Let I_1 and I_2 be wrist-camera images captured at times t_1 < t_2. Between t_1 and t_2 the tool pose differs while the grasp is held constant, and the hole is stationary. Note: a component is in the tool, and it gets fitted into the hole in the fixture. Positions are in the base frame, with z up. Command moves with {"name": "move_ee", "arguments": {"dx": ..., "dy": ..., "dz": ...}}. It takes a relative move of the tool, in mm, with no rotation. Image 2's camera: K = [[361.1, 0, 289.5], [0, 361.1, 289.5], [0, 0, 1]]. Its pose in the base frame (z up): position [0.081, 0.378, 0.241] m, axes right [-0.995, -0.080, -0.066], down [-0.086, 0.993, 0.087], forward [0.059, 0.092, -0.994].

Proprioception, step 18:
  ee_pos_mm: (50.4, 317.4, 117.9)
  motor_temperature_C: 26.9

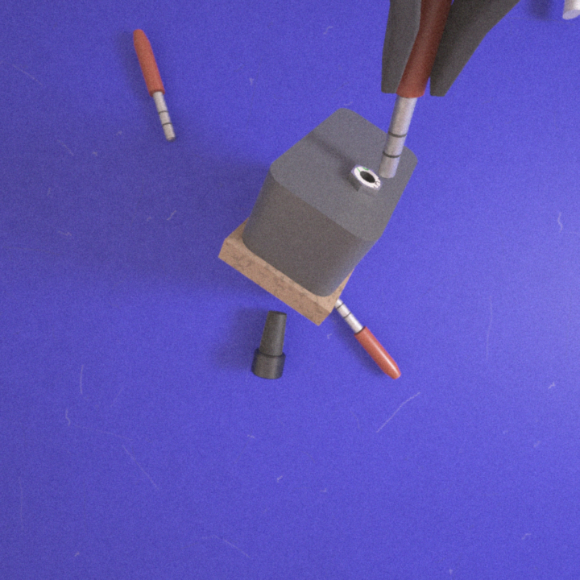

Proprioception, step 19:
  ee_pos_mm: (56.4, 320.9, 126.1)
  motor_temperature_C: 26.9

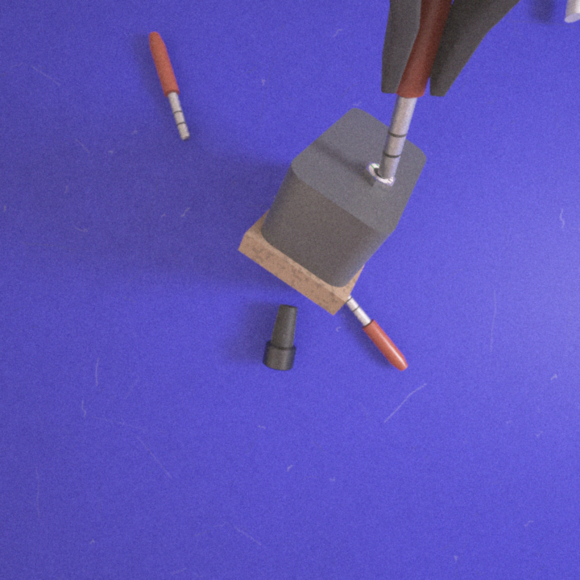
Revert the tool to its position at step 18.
{"name": "move_ee", "arguments": {"dx": -6.0, "dy": -3.5, "dz": -8.2}}

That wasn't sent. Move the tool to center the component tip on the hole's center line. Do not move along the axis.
{"name": "move_ee", "arguments": {"dx": 0.6, "dy": -2.5, "dz": -2.1}}
